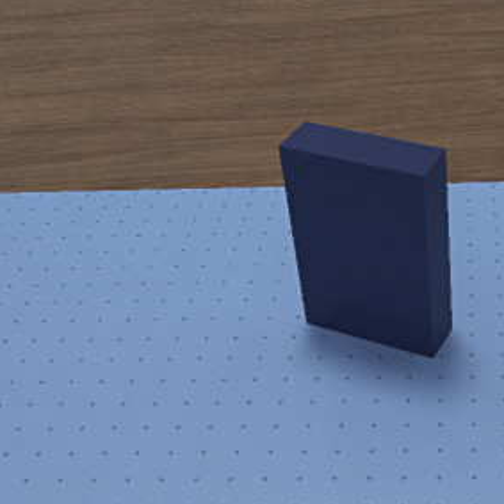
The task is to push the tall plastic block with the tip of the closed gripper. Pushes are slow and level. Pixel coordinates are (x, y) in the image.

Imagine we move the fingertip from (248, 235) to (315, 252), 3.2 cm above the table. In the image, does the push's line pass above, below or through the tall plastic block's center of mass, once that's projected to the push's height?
Through it

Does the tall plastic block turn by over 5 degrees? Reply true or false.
false
